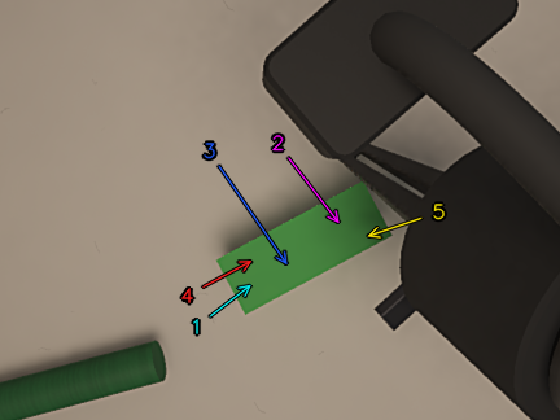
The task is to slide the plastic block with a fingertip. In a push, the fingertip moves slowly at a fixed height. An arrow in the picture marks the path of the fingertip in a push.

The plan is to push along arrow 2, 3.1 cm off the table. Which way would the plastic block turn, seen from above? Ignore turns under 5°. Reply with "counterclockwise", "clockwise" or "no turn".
clockwise
